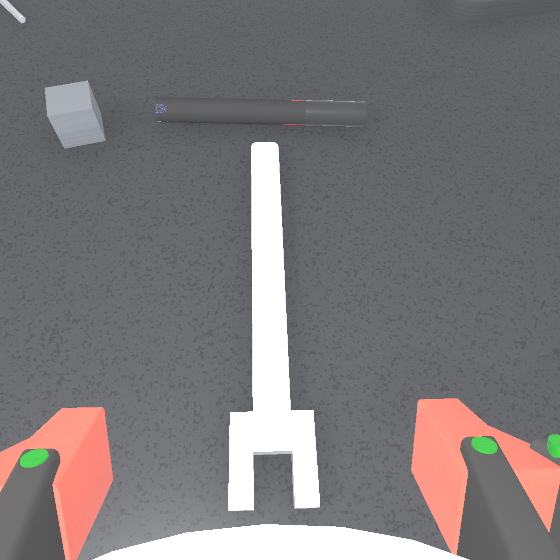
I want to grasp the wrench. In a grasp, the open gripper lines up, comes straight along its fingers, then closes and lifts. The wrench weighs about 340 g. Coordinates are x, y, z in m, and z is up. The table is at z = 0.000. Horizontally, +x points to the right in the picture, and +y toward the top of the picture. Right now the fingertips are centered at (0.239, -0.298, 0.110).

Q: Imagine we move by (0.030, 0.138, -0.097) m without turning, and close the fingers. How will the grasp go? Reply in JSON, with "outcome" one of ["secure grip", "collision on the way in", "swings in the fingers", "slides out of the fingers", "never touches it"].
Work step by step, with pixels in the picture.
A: Open fingertips: (257, 217) and (383, 216)
Their height above the table: 0.013 m
Way in: a finger hits the wrench at (251, 237).
Answer: {"outcome": "collision on the way in"}
